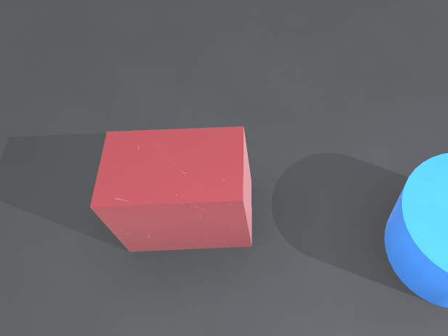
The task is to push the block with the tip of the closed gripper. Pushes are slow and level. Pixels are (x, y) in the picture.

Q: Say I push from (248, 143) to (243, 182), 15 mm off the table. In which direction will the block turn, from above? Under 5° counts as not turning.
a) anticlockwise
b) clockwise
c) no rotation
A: b
